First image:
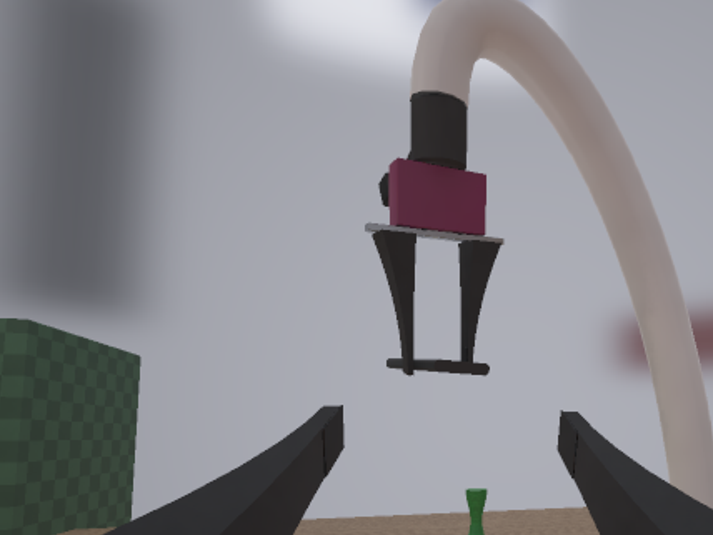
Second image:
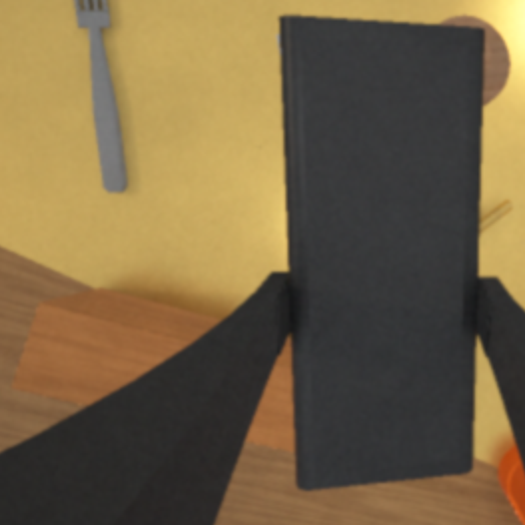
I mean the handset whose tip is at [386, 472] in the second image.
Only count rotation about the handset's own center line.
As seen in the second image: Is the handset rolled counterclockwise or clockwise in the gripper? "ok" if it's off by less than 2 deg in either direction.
counterclockwise
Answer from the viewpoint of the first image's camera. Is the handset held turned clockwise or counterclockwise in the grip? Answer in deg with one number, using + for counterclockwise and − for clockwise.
-6
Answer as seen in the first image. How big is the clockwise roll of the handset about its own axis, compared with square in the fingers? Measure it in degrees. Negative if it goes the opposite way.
6
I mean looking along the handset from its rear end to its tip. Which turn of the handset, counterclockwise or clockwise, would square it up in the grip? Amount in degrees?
6 deg clockwise
